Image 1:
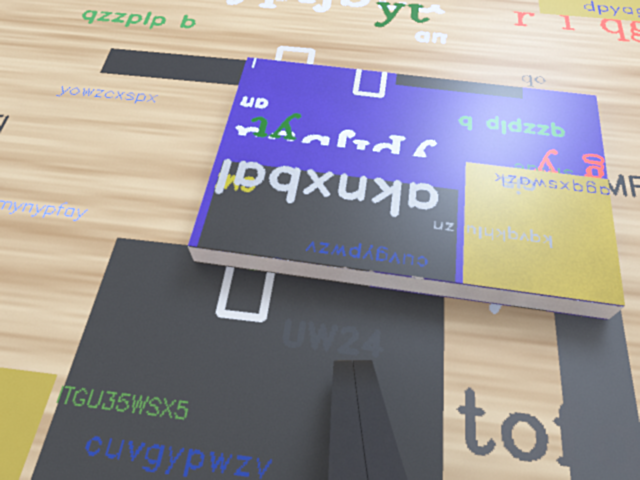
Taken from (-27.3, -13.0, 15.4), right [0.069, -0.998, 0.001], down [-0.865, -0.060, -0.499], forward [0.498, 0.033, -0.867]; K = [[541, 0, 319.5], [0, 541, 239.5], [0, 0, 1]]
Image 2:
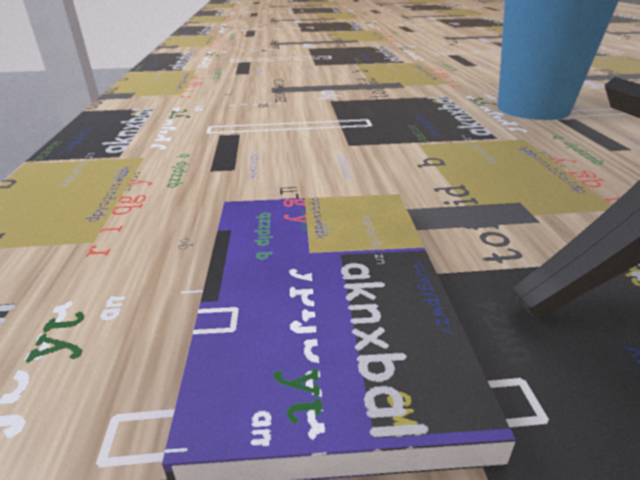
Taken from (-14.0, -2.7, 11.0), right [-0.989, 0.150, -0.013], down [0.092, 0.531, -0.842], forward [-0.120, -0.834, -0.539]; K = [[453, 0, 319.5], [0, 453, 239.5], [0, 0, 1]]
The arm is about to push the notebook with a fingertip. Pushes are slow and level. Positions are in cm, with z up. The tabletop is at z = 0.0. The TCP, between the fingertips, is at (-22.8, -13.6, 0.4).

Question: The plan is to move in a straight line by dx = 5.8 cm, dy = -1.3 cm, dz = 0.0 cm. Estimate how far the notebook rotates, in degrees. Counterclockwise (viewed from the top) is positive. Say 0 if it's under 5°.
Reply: 0

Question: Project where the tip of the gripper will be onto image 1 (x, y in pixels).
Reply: (396, 200)

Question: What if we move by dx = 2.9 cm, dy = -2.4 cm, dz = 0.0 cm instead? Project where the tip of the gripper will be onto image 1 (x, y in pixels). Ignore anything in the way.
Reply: (434, 281)

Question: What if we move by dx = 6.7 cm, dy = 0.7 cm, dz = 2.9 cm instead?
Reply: (342, 116)
